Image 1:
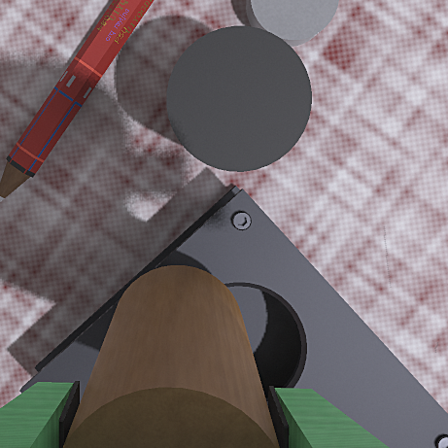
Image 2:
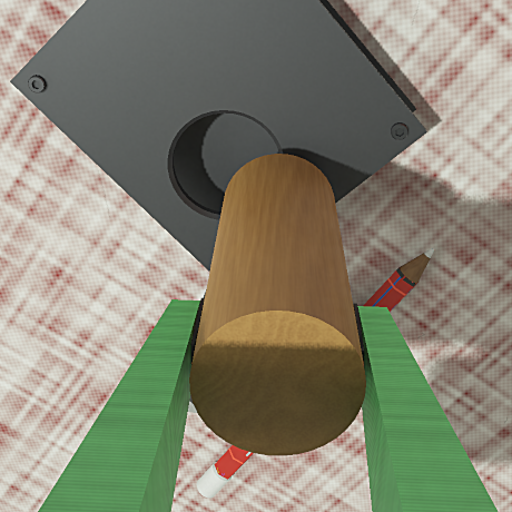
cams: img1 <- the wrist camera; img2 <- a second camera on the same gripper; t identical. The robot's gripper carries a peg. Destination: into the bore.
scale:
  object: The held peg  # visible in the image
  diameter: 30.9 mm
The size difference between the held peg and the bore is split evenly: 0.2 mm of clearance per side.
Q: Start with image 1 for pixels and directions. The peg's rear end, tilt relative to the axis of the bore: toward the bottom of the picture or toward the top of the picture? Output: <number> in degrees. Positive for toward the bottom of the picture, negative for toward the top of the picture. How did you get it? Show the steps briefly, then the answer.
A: Tip at (177, 329)
50 mm back along its center line: (174, 407)
If it were straight, that would be at (178, 395)
The difference has a component of 12.1 px toward the bottom of the picture
At about 5.69 px/mm, that's 12.1 / 5.69 = 2.1 mm
Its rear end leans asin(2.1 / 50) = 2° that way, so its tip points toward the top of the picture
Answer: 2
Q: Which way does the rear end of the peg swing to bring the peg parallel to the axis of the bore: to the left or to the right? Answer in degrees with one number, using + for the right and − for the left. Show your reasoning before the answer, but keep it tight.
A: Tip at (177, 329)
50 mm back along its center line: (174, 407)
If it were straight, that would be at (178, 395)
The difference has a component of 4.6 px to the left
At about 5.83 px/mm, that's 4.6 / 5.83 = 0.8 mm
Its rear end leans asin(0.8 / 50) = 1° that way, so its tip points to the right
Answer: 1
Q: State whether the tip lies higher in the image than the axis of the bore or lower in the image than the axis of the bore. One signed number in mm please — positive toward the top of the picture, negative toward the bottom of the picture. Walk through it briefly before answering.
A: Tip at (177, 329), bore at (239, 348)
Gap along the axis ≈ 10.5 mm
Pushed straight in, it lands at (177, 319)
Its miss has a component of 28.3 px toward the top of the picture
Scale that way ≈ 3.93 px/mm
Offset = 28.3 / 3.93 = 7.2 mm
Answer: 7.2
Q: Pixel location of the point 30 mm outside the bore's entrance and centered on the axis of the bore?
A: (251, 384)
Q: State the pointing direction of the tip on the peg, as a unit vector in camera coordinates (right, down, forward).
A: [0.07, -0.12, 0.99]
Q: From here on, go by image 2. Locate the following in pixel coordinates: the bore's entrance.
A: (226, 167)
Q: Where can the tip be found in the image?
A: (279, 207)
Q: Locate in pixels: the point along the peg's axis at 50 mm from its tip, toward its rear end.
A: (278, 294)
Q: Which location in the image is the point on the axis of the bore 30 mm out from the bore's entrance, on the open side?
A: (216, 211)
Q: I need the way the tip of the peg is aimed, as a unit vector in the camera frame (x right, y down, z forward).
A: [0.03, -0.43, 0.90]
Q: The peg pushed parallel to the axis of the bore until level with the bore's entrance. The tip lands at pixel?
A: (279, 192)
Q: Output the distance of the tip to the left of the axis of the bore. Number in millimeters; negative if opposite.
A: -16.2
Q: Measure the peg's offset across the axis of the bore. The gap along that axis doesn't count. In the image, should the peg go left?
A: Yes
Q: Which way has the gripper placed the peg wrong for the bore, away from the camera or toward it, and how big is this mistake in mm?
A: Away from the camera, 5.3 mm.
